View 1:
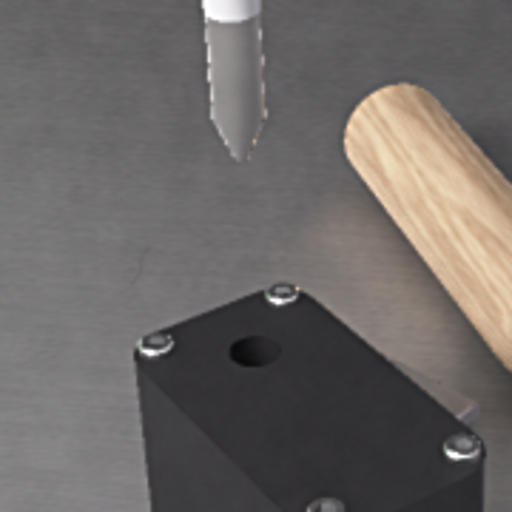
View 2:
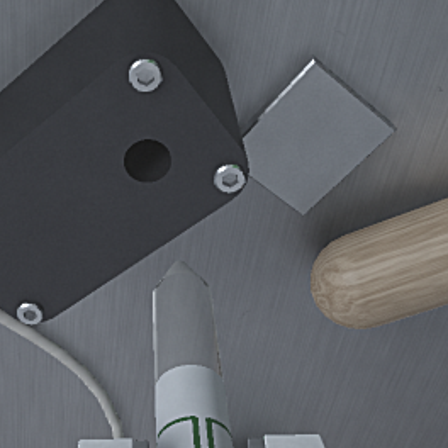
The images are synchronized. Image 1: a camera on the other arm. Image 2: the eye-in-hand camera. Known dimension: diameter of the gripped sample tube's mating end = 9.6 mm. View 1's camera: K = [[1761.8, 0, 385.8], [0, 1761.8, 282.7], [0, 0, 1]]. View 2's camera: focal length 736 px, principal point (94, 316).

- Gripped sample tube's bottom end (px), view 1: (241, 158)
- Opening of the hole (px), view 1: (255, 351)
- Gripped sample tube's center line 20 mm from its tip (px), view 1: (235, 60)
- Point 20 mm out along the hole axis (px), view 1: (249, 266)
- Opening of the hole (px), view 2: (147, 161)
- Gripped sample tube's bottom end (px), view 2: (179, 266)
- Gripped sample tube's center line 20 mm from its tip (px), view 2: (185, 343)
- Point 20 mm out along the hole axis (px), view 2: (148, 209)
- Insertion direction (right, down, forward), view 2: [0.04, -0.63, 0.78]
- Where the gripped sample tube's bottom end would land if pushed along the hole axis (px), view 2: (170, 156)
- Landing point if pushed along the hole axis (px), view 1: (253, 336)
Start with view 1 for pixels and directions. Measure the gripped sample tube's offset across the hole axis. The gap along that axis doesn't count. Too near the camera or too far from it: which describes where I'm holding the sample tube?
Too far from it.
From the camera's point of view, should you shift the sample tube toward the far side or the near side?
The near side
